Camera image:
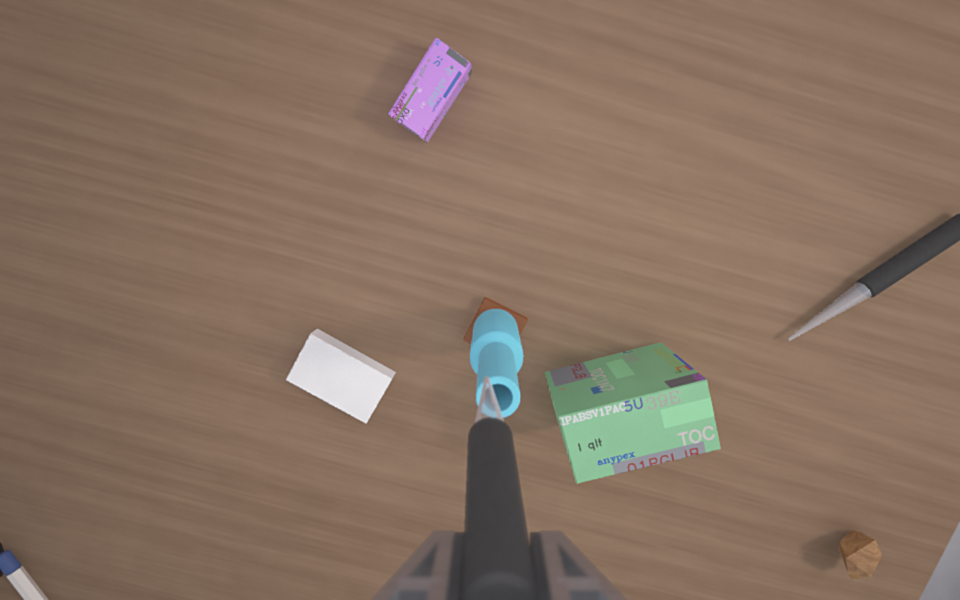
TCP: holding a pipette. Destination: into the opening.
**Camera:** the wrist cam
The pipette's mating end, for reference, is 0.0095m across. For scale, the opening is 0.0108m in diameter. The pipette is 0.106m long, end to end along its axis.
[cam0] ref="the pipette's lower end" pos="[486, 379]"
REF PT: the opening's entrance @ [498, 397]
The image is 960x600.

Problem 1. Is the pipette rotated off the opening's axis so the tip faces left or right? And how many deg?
Left, 1°
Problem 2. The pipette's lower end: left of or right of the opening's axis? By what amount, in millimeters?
Left, 3.9 mm
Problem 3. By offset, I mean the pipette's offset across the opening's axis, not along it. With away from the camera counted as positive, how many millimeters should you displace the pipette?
8.6 mm
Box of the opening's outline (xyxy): [483, 383, 512, 411]
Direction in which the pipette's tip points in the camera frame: [-0.01, -0.19, 0.98]
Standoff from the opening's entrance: 4.3 mm
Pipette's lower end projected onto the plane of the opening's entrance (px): [487, 375]
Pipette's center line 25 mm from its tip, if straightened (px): [486, 406]
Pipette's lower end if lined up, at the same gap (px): [498, 402]
